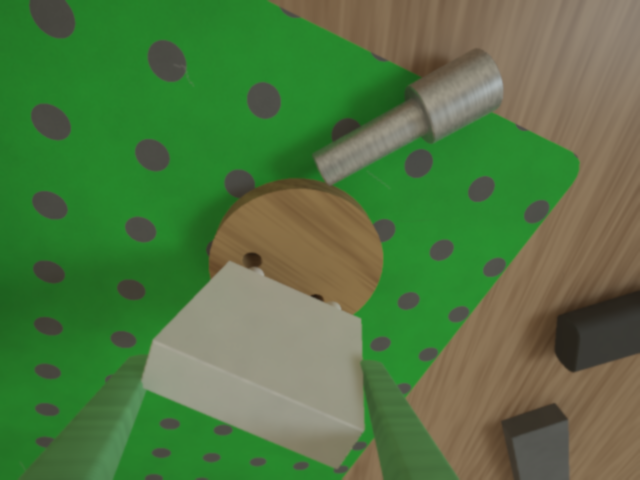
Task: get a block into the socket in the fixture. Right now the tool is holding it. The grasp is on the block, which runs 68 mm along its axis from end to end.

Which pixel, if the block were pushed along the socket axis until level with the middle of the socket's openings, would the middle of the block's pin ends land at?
(293, 283)
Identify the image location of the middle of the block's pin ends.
(293, 291)
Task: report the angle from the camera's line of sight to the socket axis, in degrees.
37°
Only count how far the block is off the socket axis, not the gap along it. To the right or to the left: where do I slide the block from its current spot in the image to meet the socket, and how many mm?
To the left, 4.0 mm
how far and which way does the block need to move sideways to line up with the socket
4.0 mm left
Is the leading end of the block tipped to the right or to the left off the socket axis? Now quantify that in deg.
Right, 12°
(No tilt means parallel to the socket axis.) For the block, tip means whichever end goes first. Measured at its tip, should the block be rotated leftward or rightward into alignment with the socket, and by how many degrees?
Leftward, 12°
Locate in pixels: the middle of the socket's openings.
(285, 282)
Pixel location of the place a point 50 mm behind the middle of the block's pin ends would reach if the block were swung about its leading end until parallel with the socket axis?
(298, 383)
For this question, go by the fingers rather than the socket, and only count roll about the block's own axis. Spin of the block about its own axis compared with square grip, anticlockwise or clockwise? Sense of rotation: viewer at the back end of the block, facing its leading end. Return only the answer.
Clockwise
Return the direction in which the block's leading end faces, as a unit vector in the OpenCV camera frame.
[0.11, -0.32, 0.94]
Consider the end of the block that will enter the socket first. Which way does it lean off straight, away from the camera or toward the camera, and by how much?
Away from the camera, 10°
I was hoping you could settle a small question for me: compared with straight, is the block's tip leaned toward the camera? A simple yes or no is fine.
No
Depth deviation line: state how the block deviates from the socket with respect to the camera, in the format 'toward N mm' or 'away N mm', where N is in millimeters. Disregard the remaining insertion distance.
away 1.2 mm
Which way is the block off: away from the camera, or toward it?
away
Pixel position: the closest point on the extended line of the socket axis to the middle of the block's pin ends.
(285, 290)
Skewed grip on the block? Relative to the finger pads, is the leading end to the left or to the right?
Right
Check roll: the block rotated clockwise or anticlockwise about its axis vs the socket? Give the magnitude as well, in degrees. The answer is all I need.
Anticlockwise, 19°
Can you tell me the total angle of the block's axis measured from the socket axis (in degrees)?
16°
